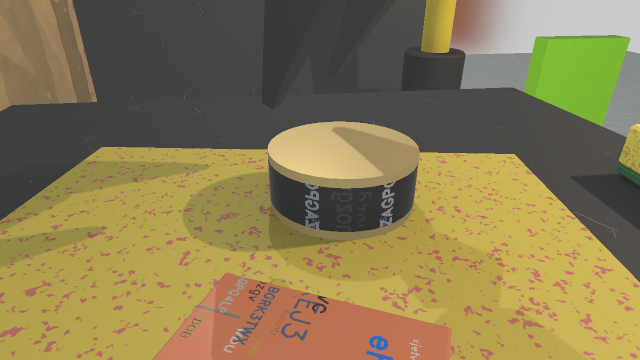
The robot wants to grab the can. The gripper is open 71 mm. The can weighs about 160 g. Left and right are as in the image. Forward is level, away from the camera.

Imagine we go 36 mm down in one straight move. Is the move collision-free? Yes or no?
No
